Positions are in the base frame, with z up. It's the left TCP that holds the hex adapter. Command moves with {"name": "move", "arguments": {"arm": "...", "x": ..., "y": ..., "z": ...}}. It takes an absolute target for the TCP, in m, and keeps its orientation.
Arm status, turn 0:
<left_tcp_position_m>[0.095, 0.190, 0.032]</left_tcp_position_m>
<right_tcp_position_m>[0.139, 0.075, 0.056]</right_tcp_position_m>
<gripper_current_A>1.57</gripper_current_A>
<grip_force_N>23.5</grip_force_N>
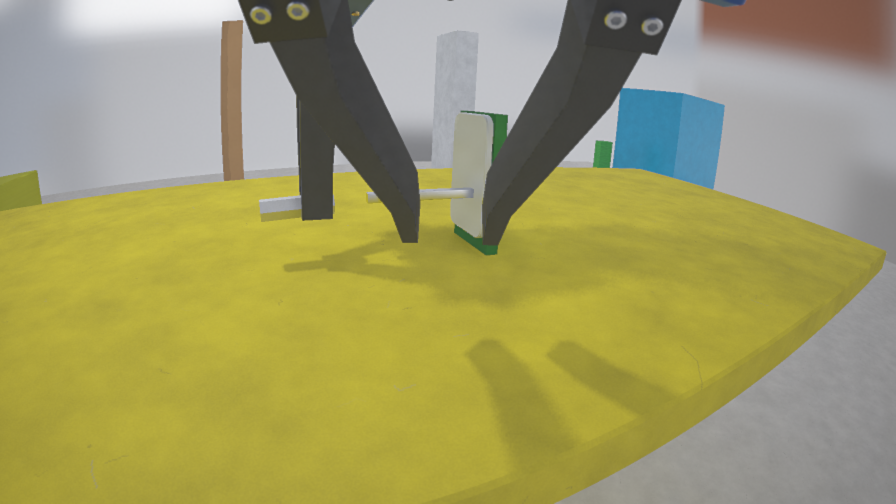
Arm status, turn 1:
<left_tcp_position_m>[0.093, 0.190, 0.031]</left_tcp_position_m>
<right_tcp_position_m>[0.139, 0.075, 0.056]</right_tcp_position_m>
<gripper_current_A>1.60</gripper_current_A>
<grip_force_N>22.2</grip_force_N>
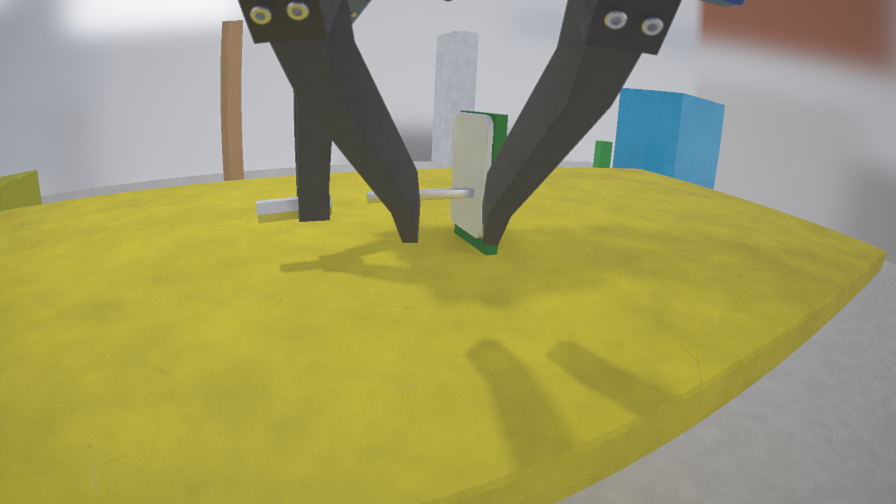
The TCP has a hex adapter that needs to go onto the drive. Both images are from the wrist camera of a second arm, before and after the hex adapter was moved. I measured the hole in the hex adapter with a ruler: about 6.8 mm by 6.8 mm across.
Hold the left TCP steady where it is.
{"name": "move", "arguments": {"arm": "left", "x": 0.093, "y": 0.190, "z": 0.031}}
